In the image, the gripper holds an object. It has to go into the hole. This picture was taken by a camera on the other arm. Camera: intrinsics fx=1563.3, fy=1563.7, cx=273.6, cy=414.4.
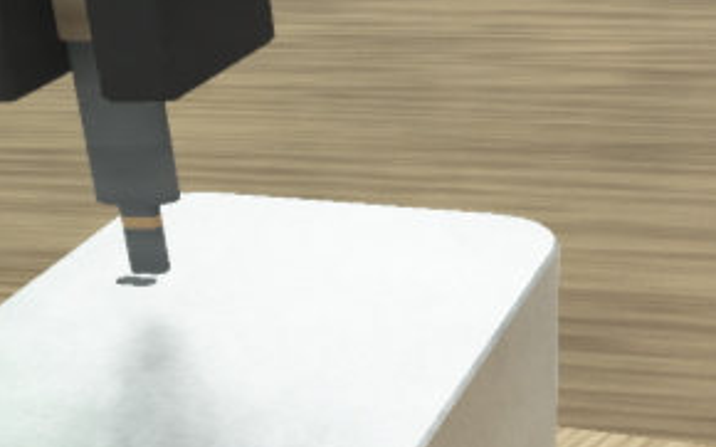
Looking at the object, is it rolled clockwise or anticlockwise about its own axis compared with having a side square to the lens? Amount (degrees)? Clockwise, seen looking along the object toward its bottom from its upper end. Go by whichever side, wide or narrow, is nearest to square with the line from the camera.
Clockwise, 33°
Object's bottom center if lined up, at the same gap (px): (133, 255)

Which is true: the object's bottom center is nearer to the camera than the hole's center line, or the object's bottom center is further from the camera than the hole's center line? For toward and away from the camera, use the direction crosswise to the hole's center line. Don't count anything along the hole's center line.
Nearer

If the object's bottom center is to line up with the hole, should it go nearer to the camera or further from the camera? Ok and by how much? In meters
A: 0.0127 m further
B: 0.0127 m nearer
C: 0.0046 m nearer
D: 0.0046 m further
D
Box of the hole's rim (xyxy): [115, 275, 156, 286]
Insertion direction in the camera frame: [0.08, 0.88, 0.47]
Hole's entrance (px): (136, 280)
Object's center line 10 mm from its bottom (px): (133, 172)

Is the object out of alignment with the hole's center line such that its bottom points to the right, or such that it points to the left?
Right
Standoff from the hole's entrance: 0.0028 m
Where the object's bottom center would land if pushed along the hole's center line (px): (154, 296)
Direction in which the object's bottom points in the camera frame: [0.13, 0.89, 0.44]
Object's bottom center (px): (150, 270)
